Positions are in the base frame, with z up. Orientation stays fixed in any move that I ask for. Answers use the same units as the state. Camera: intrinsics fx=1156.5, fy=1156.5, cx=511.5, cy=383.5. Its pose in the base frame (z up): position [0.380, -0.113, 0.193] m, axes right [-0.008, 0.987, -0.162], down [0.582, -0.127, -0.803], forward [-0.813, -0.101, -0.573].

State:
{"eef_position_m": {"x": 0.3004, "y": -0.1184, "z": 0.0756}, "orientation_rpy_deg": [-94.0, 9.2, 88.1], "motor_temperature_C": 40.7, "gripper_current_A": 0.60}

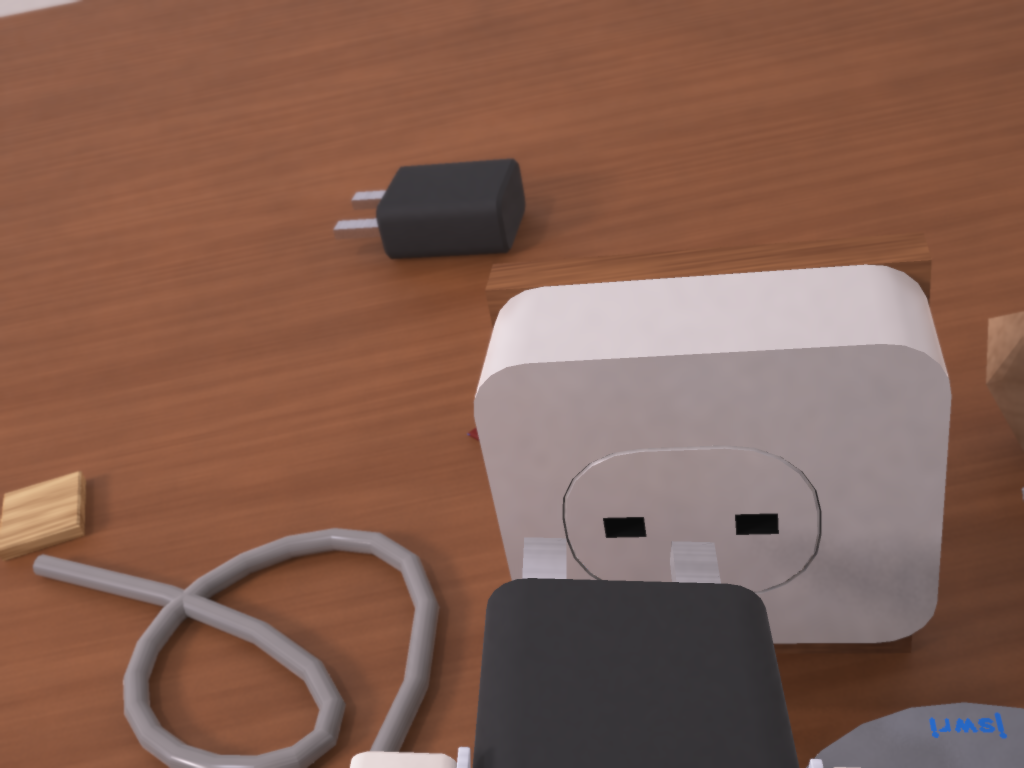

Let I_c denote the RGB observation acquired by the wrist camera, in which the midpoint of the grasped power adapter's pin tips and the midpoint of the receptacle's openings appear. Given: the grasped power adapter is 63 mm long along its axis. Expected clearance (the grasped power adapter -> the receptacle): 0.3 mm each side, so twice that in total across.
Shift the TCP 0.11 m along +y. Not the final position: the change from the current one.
{"x": 0.0000, "y": 0.1100, "z": 0.0000}
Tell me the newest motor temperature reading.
40.7 C
